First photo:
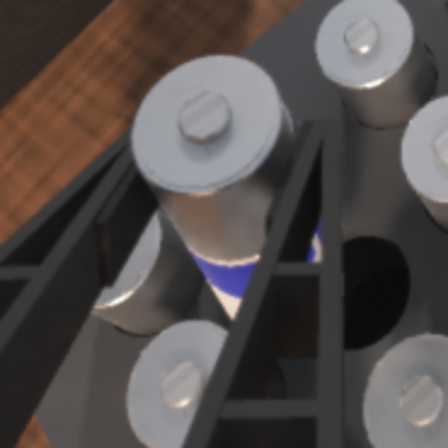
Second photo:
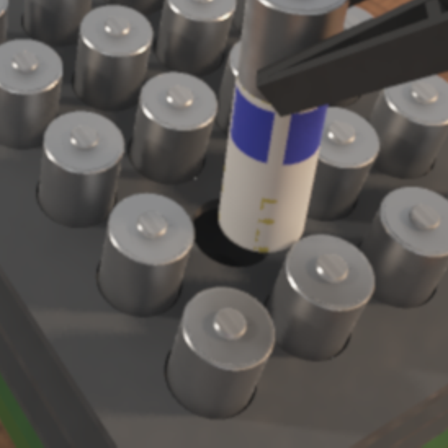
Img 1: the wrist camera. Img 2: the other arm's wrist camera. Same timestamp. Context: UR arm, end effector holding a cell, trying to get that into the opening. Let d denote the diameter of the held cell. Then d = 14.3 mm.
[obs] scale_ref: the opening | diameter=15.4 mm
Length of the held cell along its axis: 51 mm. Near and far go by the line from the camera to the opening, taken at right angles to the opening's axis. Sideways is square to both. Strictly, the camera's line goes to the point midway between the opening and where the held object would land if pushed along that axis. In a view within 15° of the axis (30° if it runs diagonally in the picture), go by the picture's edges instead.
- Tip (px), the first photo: (288, 293)
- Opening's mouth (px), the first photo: (355, 288)
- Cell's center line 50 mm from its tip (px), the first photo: (206, 120)
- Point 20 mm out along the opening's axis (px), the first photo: (316, 251)
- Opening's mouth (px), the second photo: (232, 231)
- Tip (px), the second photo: (260, 221)
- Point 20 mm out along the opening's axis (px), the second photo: (254, 165)
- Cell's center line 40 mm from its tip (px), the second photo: (290, 38)
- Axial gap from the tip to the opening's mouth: 11.9 mm
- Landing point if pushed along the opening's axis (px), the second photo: (246, 259)
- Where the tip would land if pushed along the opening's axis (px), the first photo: (314, 312)

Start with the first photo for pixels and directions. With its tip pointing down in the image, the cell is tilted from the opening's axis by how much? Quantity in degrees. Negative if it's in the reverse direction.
6

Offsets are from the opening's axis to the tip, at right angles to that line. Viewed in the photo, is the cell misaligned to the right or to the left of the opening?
Left

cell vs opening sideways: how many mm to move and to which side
5.5 mm, right

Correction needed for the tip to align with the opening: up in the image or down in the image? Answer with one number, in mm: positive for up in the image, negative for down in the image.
2.9

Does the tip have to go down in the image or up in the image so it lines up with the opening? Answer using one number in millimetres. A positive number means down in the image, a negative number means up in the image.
-2.9

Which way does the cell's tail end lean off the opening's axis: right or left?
Right

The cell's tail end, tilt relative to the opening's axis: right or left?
Right

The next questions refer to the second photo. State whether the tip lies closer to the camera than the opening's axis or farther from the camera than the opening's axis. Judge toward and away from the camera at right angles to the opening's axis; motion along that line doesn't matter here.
Closer

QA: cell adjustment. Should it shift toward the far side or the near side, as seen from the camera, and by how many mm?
Far side, 4.7 mm
